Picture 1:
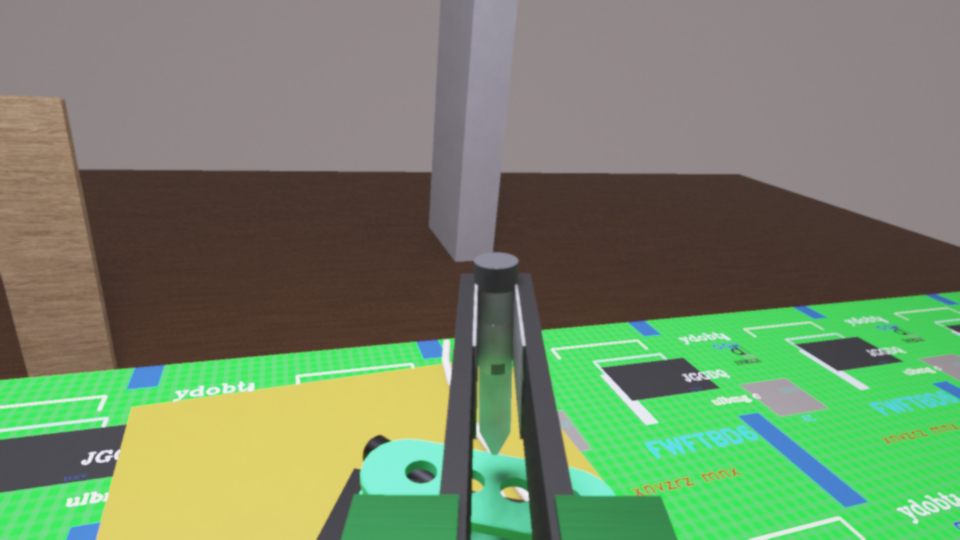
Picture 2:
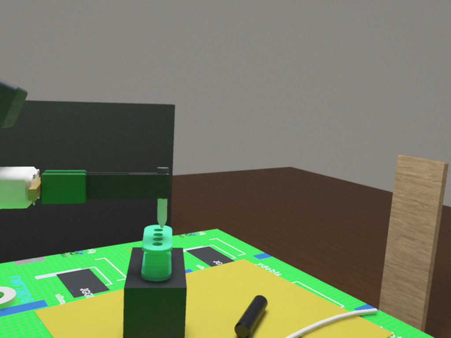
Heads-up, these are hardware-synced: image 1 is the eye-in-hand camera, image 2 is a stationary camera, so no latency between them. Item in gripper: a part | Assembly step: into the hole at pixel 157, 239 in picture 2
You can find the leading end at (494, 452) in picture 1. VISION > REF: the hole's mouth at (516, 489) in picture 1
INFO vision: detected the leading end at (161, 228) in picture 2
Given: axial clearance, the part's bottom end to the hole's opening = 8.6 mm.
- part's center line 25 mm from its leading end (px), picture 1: (495, 379)
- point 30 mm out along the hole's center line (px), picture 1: (529, 402)
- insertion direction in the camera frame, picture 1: [-0.08, 0.92, 0.38]
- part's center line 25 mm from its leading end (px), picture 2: (162, 203)
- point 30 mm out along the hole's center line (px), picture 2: (158, 209)
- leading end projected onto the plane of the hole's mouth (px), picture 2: (161, 236)
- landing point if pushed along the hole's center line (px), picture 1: (492, 476)
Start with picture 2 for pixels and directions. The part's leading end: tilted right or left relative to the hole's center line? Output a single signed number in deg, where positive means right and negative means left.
1
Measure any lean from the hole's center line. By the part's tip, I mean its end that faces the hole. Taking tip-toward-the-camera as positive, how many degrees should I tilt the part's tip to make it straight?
-5 degrees
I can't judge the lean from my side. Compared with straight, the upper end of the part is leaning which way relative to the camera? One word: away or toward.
away
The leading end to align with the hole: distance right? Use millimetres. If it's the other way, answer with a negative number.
-4
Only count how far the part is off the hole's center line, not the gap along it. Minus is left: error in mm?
4 mm
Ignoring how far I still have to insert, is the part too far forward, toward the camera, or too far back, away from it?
It's too far back.
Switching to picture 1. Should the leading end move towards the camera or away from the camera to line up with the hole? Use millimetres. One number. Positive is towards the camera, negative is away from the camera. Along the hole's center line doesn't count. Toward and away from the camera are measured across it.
4
